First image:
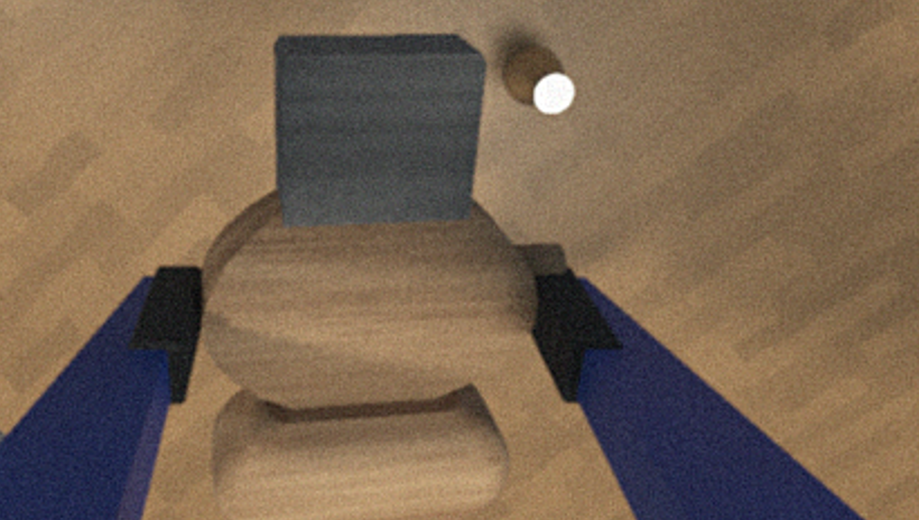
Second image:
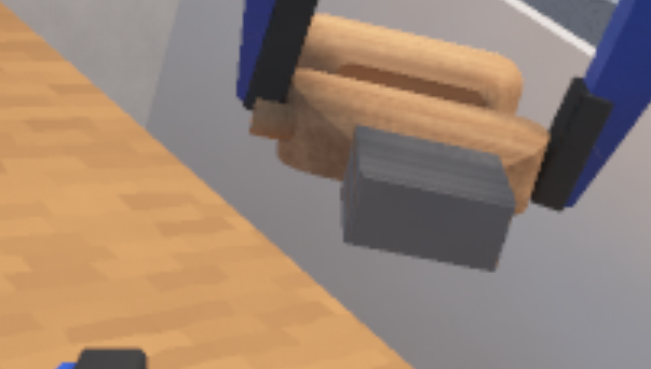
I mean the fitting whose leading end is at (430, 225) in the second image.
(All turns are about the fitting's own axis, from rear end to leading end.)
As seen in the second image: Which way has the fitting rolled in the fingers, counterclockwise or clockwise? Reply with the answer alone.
Counterclockwise

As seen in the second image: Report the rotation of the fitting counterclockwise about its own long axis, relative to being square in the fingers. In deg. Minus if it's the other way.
7

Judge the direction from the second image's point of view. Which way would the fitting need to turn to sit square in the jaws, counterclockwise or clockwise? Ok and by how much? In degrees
Clockwise, 7°
